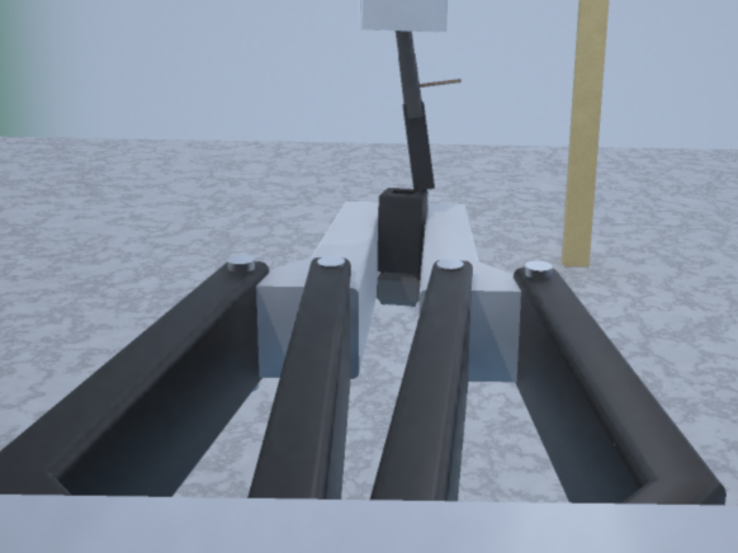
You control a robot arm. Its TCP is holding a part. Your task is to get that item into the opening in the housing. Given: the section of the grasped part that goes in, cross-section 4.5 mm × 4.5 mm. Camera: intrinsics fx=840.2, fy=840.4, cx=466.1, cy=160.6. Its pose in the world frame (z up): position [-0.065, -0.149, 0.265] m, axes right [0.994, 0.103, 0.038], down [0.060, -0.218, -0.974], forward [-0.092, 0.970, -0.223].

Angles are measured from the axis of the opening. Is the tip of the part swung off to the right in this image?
Yes.
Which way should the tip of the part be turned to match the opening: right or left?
Left
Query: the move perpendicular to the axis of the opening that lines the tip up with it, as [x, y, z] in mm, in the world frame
[-4.1, -1.4, 0.1]
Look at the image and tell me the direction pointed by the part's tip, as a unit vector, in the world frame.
[0.17, -0.11, -0.98]
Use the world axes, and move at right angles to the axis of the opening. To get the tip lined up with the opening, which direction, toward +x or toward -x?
-x
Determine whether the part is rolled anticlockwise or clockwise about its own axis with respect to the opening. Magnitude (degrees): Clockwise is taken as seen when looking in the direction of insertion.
Can't tell exactly from this view: probably between 0 deg and 29 deg anticlockwise. I'd look again from closer, or from another side.
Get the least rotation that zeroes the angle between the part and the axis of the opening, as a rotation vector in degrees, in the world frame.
[2, 10, -1]
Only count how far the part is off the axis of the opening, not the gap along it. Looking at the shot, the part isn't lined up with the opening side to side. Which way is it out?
Right
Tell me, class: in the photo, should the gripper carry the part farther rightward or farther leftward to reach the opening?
It should carry it farther leftward.
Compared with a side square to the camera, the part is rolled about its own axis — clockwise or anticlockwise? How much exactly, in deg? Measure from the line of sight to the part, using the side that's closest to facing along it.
Unclear from this view: probably between 8 deg clockwise and 21 deg anticlockwise. A closer look or another angle would help.
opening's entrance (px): (403, 191)
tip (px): (424, 189)
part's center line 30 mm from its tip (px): (405, 47)
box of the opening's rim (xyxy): [390, 189, 417, 194]
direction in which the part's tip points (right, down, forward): [0.12, 0.99, 0.09]
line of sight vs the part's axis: 83 deg
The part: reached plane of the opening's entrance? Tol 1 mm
yes
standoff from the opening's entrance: 0.6 mm
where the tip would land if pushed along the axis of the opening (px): (424, 191)
